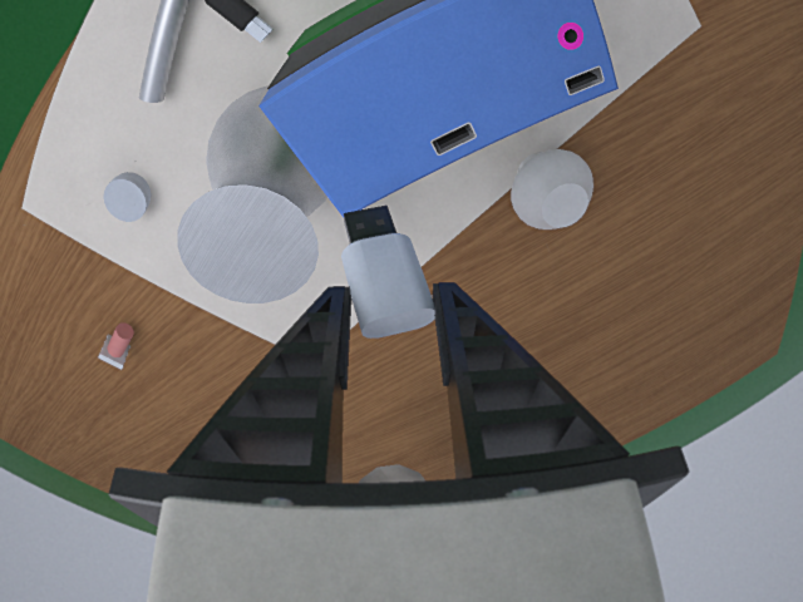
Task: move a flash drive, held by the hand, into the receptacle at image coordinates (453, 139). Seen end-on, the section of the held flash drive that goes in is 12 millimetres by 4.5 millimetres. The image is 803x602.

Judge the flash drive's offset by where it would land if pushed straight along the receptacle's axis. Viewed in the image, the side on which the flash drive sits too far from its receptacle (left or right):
Left
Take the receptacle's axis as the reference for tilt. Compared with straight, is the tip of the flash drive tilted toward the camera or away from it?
The tip is tilted 19.0° toward the camera.
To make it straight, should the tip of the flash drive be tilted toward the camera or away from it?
The tip should be tilted 19.0° away from the camera.
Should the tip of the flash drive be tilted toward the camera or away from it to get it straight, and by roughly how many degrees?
Away from the camera, 19.0°
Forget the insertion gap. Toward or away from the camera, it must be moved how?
Toward the camera
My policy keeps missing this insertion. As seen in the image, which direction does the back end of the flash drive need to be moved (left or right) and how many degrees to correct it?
Left, 4.1 degrees
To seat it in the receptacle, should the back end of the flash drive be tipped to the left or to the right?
left
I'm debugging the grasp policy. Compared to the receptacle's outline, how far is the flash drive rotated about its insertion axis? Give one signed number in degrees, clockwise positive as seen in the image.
27.1°
